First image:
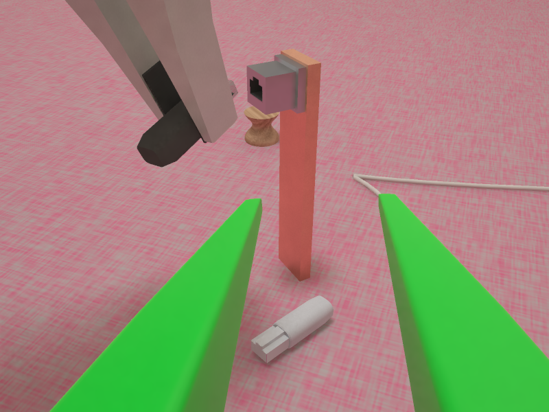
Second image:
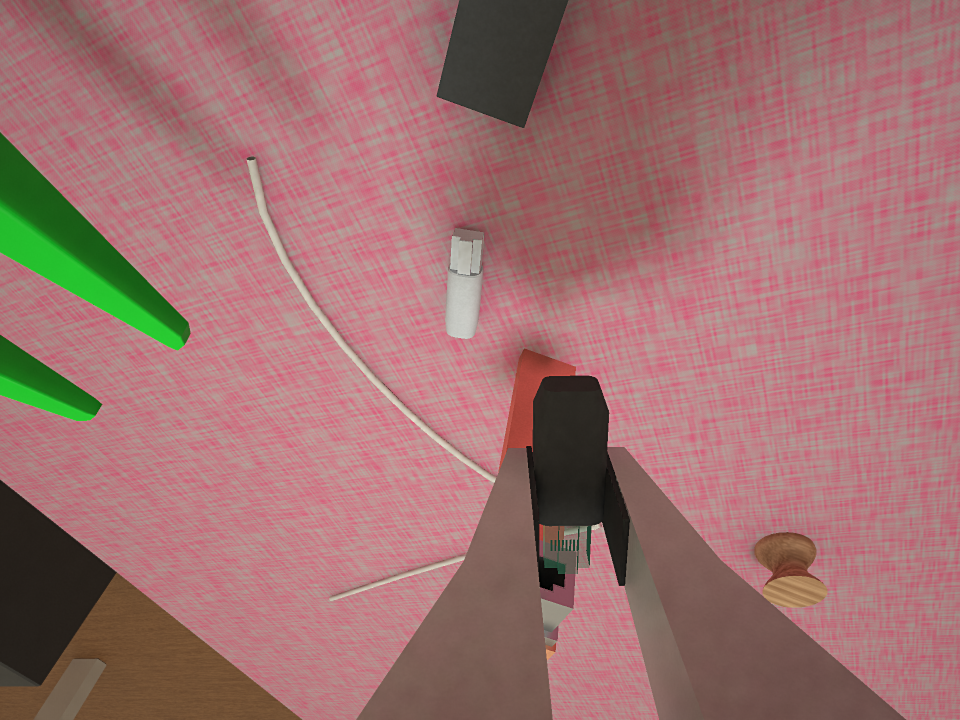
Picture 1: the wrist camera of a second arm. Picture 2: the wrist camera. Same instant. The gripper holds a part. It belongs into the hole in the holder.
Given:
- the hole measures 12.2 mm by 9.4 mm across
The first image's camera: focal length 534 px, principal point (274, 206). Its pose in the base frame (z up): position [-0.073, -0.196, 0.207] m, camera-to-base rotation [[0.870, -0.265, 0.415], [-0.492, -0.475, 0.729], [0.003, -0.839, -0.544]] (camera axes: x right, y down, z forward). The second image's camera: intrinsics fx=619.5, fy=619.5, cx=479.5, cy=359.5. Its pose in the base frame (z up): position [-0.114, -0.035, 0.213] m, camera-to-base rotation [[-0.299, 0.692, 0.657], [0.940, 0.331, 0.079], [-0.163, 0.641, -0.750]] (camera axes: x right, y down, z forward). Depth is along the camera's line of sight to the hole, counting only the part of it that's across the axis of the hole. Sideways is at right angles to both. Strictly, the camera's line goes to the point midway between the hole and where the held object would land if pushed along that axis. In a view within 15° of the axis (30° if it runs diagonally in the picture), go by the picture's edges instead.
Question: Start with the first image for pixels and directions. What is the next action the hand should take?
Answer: Swing the part's tail end 26° toward the top of the picture and 13° away from the viewer, pivoting on its leading end. Twist it 5° clockwise, as seen from its tail end. Move the part 4.5 mm toward the bottom of the picture and 1.2 mm away from the viewer. Then guide it straight in.
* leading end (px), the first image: (226, 85)
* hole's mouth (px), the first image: (256, 90)
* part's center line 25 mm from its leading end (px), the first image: (190, 118)
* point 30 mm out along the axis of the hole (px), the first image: (196, 101)
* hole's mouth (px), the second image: (544, 569)
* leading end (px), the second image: (565, 560)
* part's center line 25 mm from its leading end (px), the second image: (568, 478)
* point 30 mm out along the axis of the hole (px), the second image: (588, 513)
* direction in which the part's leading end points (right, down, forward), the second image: [0.03, 0.93, 0.36]
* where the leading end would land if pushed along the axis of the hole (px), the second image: (545, 585)
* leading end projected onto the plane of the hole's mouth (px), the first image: (255, 80)
